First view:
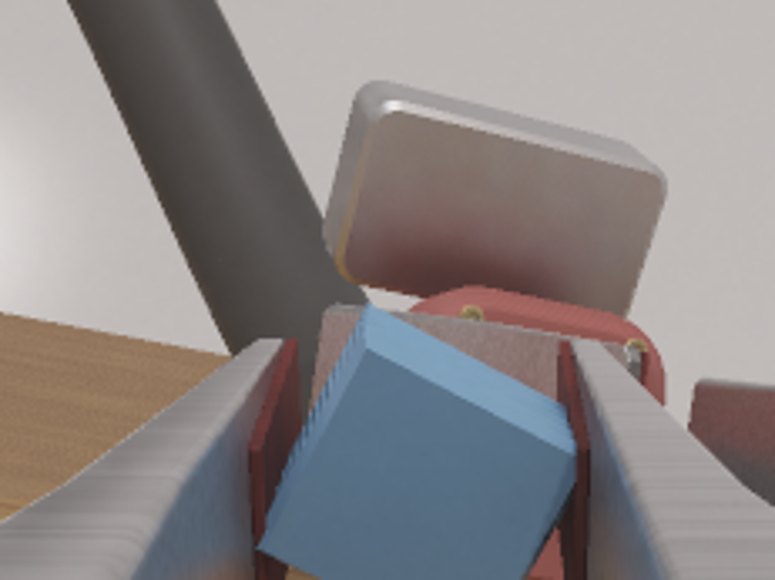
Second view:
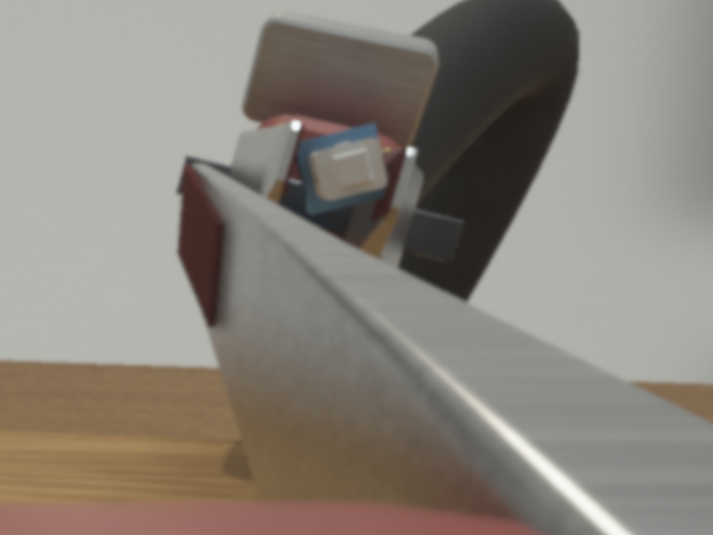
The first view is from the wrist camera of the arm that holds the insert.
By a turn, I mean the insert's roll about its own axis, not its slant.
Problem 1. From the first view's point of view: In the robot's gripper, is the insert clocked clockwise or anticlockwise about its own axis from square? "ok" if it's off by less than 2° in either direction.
clockwise

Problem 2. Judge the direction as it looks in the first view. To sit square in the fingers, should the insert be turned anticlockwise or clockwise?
anticlockwise

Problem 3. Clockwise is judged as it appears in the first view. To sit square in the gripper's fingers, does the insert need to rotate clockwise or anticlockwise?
anticlockwise
